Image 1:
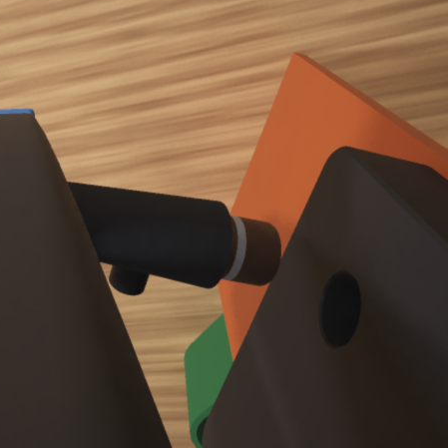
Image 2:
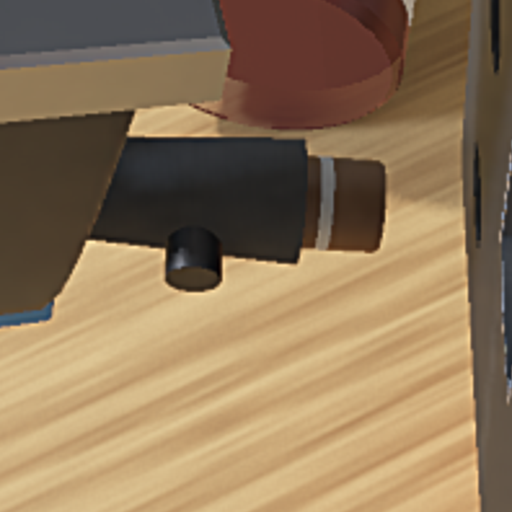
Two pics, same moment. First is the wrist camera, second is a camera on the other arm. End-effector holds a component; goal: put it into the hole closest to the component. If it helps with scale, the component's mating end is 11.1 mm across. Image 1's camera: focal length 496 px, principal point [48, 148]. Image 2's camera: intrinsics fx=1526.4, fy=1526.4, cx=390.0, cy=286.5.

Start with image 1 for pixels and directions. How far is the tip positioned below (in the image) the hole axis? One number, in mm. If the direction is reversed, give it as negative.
-6

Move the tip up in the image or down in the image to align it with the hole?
down
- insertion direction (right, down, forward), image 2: [1.00, -0.03, 0.01]
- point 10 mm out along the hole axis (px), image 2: [390, 197]
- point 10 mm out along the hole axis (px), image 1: [275, 291]

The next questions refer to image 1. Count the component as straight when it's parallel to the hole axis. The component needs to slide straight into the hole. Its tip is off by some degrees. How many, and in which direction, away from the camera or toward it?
9 degrees, away from the camera.

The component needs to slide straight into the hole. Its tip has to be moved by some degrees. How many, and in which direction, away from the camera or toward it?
9 degrees, toward the camera.
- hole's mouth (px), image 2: [477, 195]
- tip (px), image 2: [379, 207]
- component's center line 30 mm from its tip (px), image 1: [96, 222]
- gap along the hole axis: 11 mm
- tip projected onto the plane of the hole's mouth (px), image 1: [330, 271]
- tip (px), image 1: [264, 254]

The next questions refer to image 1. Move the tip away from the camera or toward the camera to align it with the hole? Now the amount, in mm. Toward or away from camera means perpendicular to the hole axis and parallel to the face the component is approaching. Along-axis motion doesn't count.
toward, 5 mm

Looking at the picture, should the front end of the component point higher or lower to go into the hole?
lower

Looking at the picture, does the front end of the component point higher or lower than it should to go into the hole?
higher
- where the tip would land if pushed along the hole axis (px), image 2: [473, 204]
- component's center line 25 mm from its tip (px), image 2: [168, 193]
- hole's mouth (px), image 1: [338, 308]

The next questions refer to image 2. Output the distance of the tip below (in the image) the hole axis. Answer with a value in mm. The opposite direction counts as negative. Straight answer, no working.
1
